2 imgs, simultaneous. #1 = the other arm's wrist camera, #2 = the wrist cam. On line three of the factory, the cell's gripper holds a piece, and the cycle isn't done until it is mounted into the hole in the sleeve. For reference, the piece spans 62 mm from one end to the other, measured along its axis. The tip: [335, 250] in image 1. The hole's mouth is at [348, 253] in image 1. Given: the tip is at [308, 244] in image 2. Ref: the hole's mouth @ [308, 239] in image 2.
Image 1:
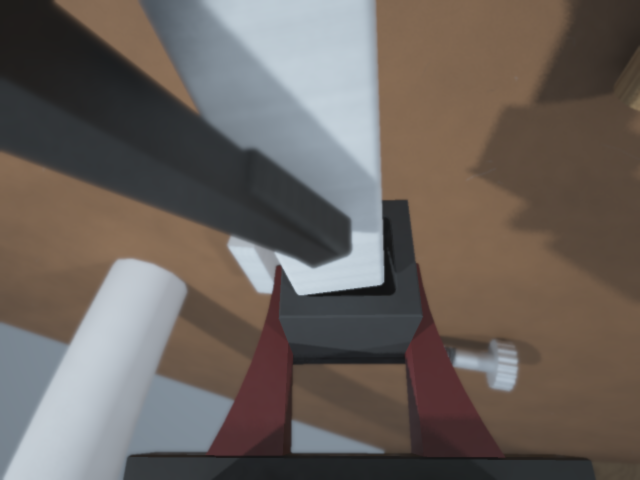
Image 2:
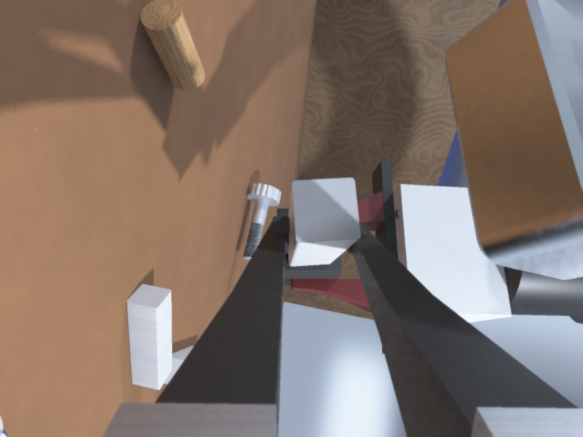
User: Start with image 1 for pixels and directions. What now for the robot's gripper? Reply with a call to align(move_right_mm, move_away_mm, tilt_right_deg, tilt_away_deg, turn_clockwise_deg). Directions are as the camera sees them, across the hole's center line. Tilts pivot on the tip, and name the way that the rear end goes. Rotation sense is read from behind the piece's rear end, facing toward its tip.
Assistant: align(2.7, 0.0, 6, 2, 5)

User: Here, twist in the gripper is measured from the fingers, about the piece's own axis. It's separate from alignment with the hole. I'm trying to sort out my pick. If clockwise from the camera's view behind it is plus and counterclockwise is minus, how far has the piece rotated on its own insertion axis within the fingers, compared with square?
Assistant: -5°

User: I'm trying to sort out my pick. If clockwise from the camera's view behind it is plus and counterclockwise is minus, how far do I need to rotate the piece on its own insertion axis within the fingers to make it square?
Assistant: 5°

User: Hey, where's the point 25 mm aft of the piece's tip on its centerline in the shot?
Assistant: [318, 181]

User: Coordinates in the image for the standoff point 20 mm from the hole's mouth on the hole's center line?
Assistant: [349, 199]

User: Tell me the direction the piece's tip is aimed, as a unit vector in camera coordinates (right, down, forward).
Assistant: [0.15, 0.48, 0.87]

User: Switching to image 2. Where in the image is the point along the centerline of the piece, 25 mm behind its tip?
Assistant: [314, 233]

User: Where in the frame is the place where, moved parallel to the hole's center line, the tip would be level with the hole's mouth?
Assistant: [308, 244]

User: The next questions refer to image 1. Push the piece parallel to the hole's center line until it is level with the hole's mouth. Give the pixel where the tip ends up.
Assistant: [335, 253]
